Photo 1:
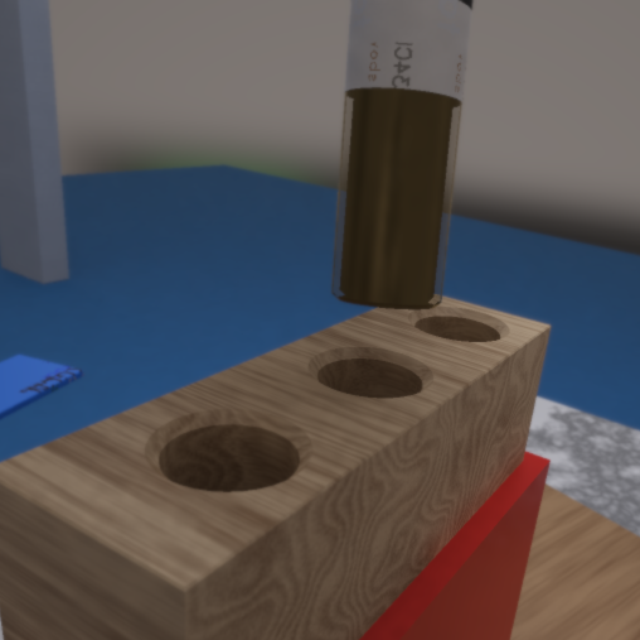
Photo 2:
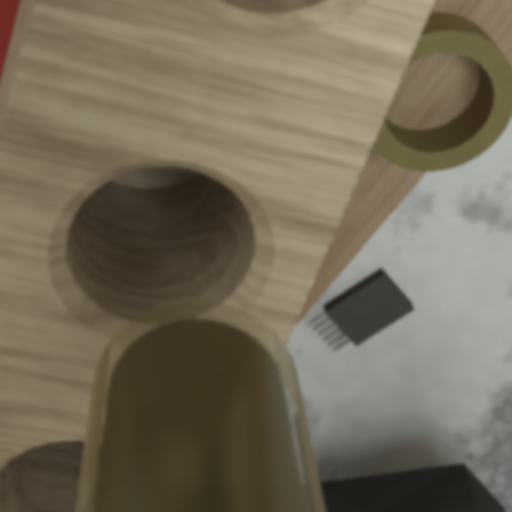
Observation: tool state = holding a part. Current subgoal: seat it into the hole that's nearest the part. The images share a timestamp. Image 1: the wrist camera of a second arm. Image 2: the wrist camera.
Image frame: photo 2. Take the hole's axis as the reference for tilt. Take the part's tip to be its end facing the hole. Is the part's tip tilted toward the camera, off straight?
No.

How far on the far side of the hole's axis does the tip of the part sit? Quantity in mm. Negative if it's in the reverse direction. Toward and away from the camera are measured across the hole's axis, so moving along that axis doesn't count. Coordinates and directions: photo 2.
4.9

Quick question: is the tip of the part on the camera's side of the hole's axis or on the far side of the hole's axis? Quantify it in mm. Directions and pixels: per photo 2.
4.9 mm to the far side

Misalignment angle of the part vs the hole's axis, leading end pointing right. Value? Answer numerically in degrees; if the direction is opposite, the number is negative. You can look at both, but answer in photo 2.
3

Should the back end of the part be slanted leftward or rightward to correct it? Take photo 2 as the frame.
It should be slanted rightward.

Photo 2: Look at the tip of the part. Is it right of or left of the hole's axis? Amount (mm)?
2.2 mm right
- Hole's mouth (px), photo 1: (371, 370)
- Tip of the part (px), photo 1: (386, 301)
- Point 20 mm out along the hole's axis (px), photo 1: (381, 277)
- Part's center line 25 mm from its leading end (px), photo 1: (397, 166)
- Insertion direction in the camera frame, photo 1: [-0.10, 0.91, 0.39]
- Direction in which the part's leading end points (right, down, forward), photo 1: [-0.08, 0.97, 0.21]
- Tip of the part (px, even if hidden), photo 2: (195, 388)
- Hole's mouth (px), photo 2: (162, 257)
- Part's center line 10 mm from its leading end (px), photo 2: (197, 446)
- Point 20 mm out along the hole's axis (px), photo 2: (172, 376)
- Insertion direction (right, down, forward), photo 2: [-0.08, -0.45, 0.89]
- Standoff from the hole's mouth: 16.7 mm
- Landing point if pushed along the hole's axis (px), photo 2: (184, 289)
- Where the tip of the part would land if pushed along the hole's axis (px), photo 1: (377, 381)
